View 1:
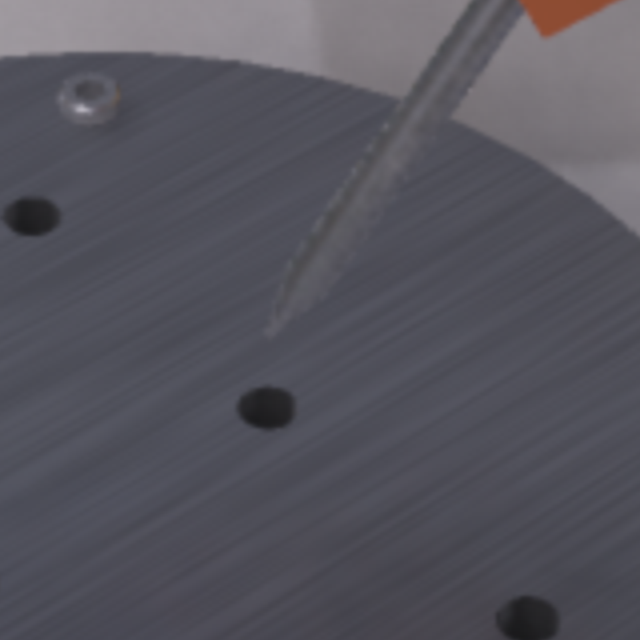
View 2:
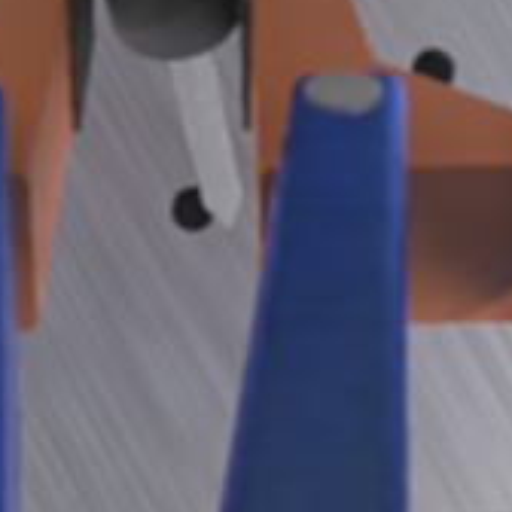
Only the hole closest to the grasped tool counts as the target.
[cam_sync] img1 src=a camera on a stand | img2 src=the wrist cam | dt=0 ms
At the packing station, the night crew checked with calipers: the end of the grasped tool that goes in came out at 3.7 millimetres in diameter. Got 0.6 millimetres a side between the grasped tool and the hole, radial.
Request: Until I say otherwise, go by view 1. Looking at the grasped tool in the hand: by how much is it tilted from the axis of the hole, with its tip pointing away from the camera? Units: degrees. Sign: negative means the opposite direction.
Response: -15.7

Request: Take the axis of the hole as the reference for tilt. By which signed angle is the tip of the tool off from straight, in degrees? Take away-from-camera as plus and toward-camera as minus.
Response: -15.7°

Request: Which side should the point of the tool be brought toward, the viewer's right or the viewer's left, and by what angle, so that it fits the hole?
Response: The viewer's right, 30.3°

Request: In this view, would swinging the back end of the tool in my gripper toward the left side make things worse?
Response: No

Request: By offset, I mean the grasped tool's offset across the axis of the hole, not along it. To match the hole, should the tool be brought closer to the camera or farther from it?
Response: Farther
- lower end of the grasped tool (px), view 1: (268, 335)
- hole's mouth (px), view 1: (267, 408)
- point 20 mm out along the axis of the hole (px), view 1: (273, 217)
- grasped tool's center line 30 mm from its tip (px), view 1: (483, 26)
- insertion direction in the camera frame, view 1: [-0.04, 0.72, 0.70]
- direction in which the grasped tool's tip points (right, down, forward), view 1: [-0.54, 0.74, 0.40]
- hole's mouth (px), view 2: (193, 209)
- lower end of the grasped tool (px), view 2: (229, 225)
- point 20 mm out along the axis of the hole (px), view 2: (189, 221)
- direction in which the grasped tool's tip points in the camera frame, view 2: [0.09, 0.65, 0.75]
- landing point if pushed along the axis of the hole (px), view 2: (228, 218)
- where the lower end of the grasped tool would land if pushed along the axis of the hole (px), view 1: (265, 442)

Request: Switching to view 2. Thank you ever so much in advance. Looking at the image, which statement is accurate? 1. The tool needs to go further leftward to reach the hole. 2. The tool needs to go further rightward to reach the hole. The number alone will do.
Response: 1

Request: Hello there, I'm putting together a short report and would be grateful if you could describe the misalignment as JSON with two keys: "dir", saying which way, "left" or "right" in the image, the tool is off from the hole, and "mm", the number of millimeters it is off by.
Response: {"dir": "right", "mm": 3.8}
